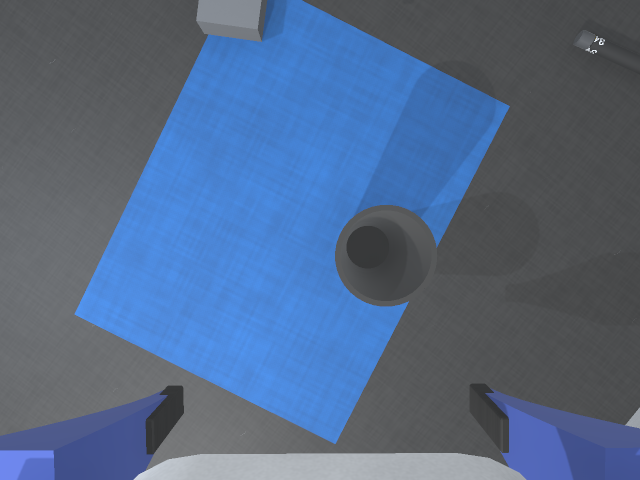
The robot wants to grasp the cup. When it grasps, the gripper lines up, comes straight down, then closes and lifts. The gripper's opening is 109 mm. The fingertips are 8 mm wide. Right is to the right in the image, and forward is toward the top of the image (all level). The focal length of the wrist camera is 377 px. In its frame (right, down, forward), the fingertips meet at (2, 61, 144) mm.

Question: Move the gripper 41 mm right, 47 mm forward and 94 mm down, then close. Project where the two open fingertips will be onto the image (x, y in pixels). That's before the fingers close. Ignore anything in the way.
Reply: (303, 256) and (477, 254)

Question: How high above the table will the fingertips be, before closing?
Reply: 95 mm

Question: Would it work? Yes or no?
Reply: Yes
